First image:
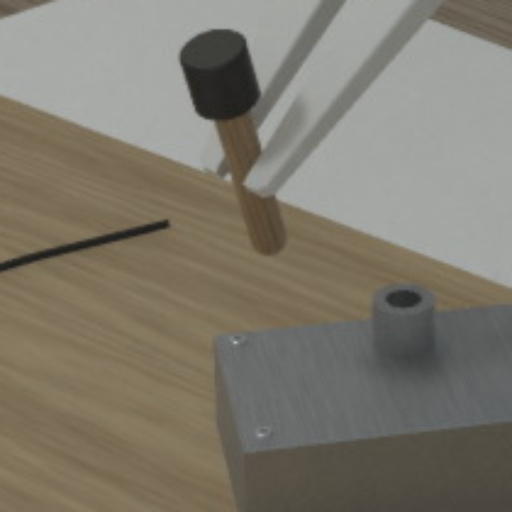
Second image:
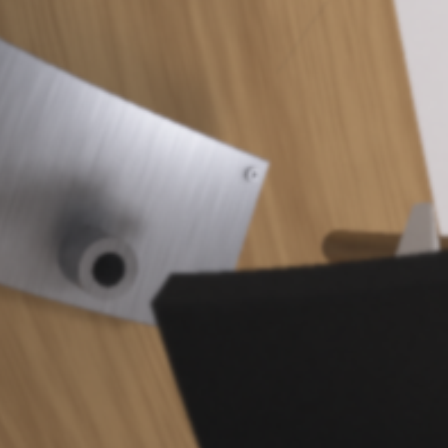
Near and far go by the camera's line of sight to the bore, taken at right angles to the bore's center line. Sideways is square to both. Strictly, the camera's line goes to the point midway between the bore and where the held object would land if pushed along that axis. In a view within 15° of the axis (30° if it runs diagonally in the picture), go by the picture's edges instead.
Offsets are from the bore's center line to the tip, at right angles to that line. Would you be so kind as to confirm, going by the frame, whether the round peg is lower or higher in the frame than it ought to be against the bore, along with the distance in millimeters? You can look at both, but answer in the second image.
Higher, 26.3 mm

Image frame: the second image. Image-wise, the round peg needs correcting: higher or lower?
Lower

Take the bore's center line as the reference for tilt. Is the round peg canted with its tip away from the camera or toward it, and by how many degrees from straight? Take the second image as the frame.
Tip toward the camera, 12°

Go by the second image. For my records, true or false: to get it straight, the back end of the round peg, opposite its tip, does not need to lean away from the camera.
True

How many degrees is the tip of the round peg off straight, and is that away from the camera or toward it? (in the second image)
12°, toward the camera

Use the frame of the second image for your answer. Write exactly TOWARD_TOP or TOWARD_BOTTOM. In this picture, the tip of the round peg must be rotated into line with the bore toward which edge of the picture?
TOWARD_TOP

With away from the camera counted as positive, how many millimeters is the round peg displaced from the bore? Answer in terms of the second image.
33.0 mm

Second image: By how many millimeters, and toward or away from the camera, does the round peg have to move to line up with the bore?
33.0 mm toward the camera.
